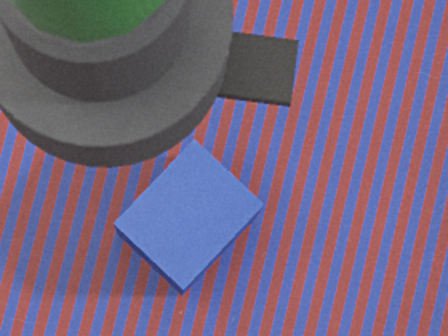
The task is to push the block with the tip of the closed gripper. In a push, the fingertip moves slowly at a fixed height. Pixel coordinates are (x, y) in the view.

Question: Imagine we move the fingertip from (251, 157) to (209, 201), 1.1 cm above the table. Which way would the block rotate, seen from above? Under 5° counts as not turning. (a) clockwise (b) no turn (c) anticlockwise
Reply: b
